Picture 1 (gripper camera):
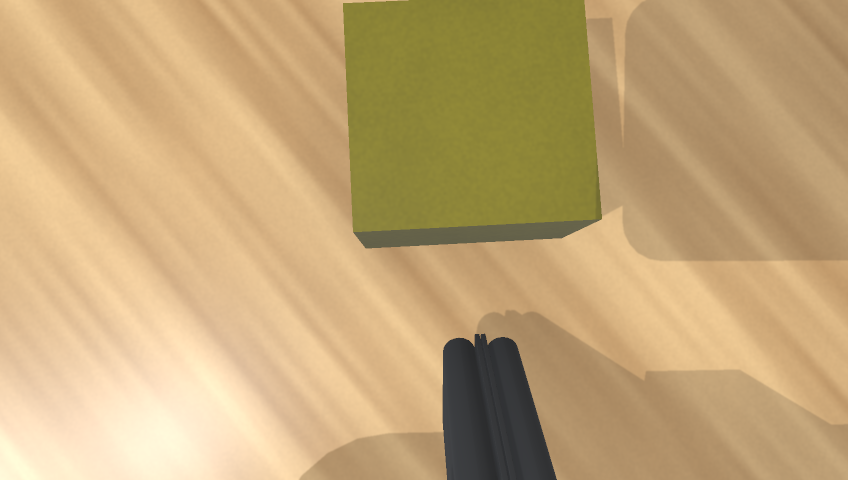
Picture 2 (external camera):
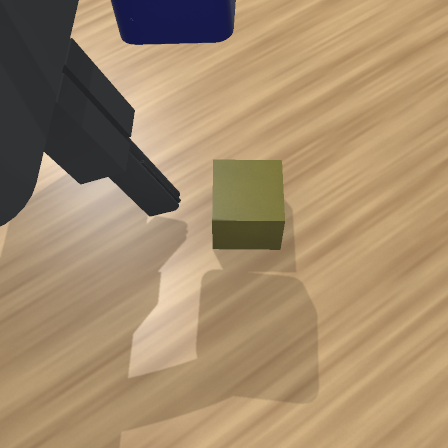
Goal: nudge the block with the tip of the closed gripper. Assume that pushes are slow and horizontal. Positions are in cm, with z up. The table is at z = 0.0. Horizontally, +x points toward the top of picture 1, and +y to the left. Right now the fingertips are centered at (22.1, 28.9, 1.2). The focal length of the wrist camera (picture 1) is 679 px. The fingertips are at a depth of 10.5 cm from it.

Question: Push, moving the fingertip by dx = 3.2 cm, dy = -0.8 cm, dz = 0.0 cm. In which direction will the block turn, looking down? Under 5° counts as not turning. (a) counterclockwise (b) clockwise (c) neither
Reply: a

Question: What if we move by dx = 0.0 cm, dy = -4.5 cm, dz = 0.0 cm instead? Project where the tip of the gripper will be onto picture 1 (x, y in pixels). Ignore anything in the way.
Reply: (767, 382)

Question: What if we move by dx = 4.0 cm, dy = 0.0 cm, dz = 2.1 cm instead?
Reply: (491, 83)

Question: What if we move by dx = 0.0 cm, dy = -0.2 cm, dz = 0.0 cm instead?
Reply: (489, 382)
